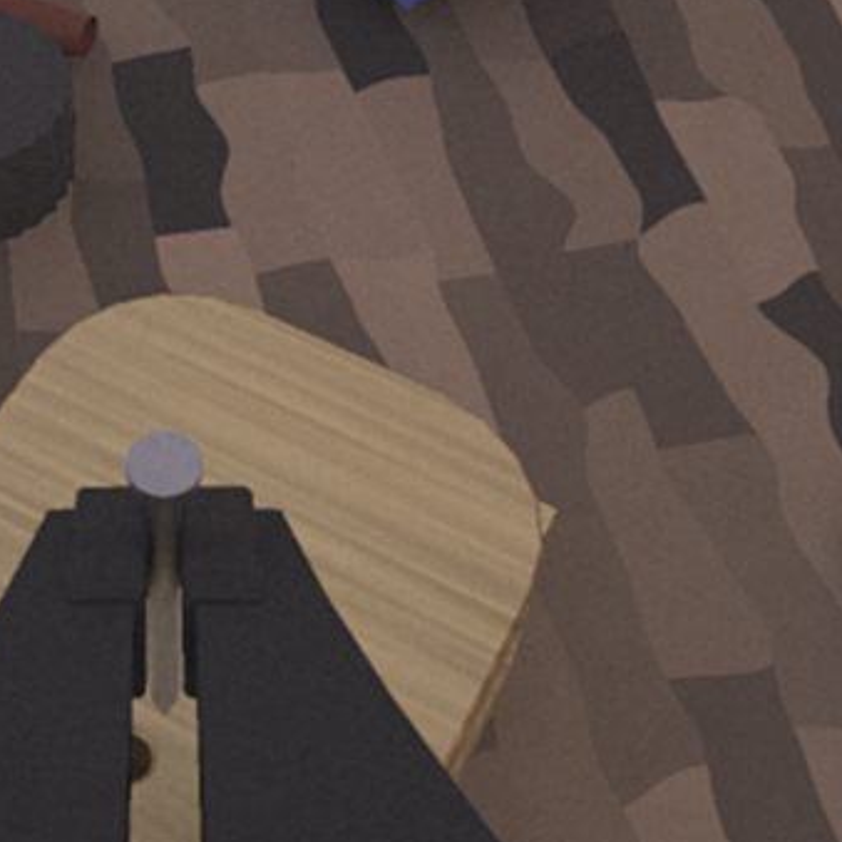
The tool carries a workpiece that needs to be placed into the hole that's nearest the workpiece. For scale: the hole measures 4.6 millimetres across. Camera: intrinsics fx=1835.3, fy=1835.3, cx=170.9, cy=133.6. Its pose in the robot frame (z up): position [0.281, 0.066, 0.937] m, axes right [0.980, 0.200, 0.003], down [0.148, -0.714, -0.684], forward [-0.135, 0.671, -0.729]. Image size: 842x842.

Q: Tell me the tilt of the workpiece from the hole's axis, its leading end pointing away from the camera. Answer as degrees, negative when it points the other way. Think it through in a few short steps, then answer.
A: If it were straight, the workpiece would be seen about 26° from end-on
It's seen about 26° from end-on
Its top leans 26 - 26 = 0°
So: 0

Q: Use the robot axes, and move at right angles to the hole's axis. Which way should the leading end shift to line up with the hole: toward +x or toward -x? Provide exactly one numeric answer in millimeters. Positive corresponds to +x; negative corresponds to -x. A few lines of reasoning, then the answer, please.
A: Move to the right ≈ -3.4 mm, along [0.97, 0.22, 0.00]
Move further from the camera ≈ -0.5 mm, along [-0.22, 0.97, 0.00]
x: -3.4 × 0.97 + -0.5 × -0.22 = -3.2 mm
So: -3.2

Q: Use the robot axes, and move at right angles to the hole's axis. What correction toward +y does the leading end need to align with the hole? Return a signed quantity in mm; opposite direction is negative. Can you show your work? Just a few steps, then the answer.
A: Move to the right ≈ -3.4 mm, along [0.97, 0.22, 0.00]
Move further from the camera ≈ -0.5 mm, along [-0.22, 0.97, 0.00]
y: -3.4 × 0.22 + -0.5 × 0.97 = -1.2 mm
So: -1.2

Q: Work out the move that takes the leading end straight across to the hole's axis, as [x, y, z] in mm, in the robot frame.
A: [-3.2, -1.2, 0.0]

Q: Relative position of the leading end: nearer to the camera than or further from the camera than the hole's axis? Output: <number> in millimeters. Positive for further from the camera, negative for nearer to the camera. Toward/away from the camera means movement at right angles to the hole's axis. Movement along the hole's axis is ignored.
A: +0.5

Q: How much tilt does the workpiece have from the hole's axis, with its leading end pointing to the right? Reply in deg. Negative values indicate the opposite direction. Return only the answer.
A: 0

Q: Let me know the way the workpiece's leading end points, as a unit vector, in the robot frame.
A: [0.00, 0.00, -1.00]

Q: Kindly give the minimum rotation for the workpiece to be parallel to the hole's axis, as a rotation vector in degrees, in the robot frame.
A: [0, 0, 0]

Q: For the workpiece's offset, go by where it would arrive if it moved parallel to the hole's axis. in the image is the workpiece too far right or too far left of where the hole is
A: too far right

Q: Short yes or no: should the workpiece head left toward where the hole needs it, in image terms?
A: Yes

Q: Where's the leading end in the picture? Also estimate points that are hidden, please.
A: [164, 714]

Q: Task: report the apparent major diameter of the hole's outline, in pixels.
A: 51

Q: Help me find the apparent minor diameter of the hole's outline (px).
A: 49

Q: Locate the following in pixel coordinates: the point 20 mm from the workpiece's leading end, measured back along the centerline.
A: [164, 599]

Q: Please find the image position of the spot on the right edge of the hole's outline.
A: [152, 754]

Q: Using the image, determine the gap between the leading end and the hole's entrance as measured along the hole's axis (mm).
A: 7.0

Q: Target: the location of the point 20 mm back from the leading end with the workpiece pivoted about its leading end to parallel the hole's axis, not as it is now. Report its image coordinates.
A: [165, 599]

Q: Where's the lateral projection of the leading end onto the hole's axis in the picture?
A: [125, 720]
